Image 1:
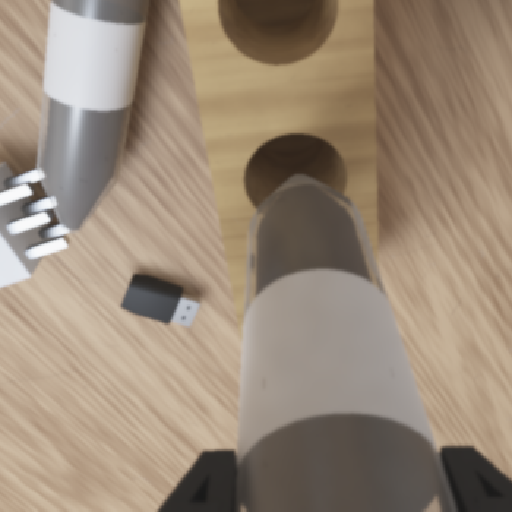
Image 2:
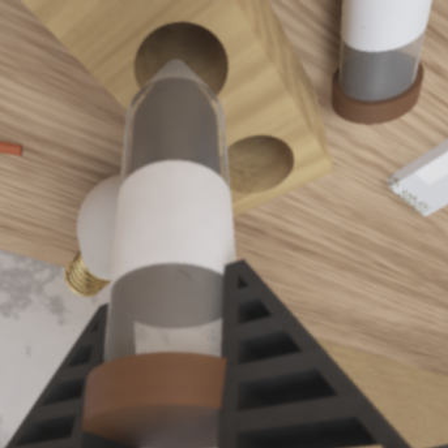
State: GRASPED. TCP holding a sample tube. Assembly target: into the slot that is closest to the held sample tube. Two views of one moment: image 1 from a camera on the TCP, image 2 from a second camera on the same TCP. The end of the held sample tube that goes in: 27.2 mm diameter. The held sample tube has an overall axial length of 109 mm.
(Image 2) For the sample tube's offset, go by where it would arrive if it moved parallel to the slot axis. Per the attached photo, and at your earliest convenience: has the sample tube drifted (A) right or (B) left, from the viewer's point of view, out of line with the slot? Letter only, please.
B
